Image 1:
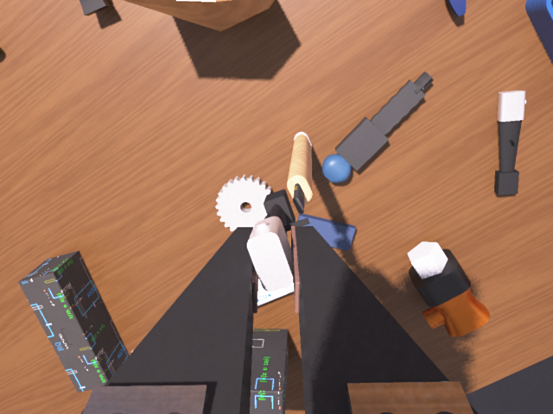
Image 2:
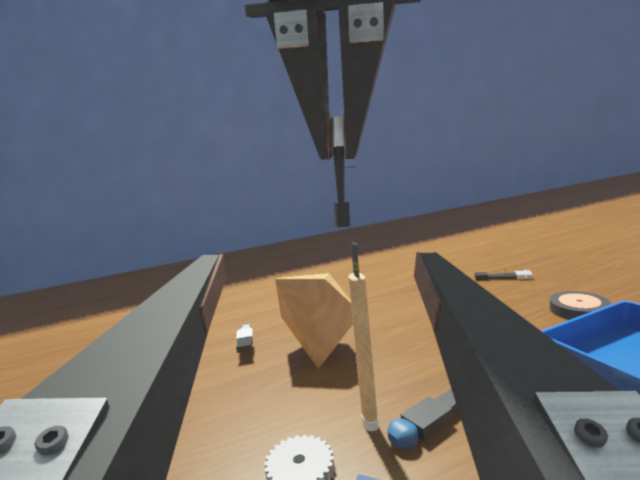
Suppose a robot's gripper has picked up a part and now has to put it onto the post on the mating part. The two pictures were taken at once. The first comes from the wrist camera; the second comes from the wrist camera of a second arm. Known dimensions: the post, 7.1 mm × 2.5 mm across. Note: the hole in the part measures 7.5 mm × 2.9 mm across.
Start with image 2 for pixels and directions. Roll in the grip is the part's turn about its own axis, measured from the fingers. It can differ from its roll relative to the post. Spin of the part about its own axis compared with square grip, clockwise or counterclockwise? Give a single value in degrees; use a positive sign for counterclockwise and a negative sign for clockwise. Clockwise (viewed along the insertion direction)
19

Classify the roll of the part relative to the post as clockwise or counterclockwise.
clockwise

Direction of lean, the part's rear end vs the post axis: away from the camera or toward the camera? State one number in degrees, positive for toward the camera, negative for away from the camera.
-7

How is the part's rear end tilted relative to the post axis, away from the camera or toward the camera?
away

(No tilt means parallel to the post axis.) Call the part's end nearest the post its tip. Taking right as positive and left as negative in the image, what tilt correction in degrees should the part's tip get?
2°

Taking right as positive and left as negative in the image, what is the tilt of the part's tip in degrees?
-2°

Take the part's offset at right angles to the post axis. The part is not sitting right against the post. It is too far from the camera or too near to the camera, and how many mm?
Too far from the camera, by 4.1 mm.

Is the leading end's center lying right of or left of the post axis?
left

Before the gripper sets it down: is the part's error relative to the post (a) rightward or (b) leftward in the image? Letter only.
b

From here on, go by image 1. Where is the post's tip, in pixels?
(298, 205)

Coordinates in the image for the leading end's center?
(280, 207)

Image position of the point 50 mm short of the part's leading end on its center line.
(273, 245)

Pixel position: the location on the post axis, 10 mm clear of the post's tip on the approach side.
(297, 214)

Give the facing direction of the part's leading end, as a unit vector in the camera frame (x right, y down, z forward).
[0.05, -0.20, 0.98]

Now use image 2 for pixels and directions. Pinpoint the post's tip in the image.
(353, 243)

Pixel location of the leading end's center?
(342, 226)

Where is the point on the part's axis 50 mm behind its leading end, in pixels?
(338, 143)

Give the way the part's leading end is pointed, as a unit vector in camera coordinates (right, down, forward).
[0.06, 0.99, 0.10]

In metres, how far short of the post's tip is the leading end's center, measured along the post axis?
0.0105 m

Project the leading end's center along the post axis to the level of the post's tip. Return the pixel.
(344, 242)

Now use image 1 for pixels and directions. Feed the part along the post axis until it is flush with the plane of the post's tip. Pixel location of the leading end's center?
(282, 198)
